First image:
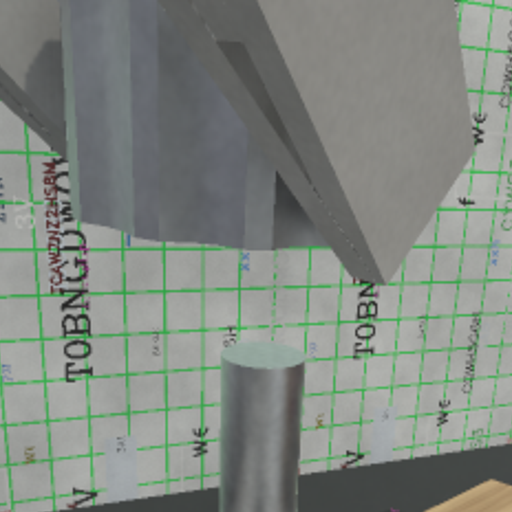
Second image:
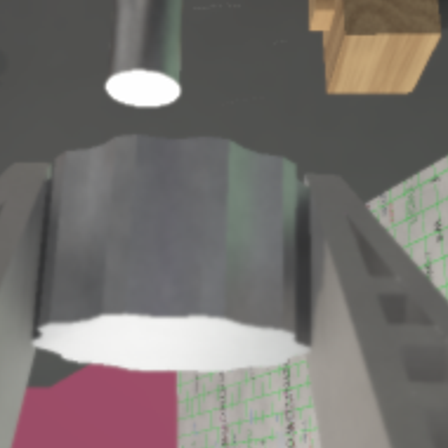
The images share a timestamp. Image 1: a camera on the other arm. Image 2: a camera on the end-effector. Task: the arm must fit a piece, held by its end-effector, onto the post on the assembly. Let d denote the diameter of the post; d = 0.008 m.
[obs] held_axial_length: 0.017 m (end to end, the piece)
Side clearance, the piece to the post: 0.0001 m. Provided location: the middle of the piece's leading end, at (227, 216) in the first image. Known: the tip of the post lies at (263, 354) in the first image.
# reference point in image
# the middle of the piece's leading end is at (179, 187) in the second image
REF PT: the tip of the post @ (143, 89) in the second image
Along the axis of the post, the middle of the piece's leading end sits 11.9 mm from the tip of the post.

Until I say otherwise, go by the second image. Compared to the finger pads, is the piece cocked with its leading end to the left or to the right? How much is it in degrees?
0.6° right

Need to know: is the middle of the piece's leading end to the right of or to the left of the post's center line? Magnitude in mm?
4.5 mm right

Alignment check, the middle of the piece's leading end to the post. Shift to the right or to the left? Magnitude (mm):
4.5 mm left

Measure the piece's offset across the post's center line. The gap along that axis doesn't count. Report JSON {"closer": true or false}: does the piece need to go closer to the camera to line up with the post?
{"closer": false}
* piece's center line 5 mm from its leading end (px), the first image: (229, 157)
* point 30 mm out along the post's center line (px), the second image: (127, 356)
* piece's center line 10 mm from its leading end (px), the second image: (174, 278)
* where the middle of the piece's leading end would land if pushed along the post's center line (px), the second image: (183, 88)
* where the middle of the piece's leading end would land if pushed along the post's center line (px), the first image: (225, 344)

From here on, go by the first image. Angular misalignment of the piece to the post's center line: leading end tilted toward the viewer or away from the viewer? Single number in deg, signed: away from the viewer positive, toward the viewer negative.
0.1

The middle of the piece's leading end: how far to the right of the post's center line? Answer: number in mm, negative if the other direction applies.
-3.7

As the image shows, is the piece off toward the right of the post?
No
